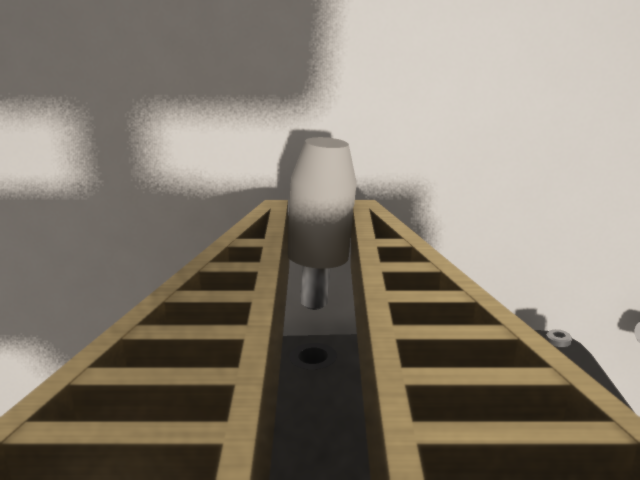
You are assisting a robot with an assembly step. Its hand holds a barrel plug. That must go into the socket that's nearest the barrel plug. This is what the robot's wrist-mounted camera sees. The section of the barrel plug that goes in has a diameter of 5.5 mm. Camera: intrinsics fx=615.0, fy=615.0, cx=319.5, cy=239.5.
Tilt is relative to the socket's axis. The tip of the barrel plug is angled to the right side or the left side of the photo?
It is angled to the left side.
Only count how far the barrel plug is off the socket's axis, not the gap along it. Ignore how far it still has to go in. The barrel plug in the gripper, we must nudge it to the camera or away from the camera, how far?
To the camera, 3.4 mm.
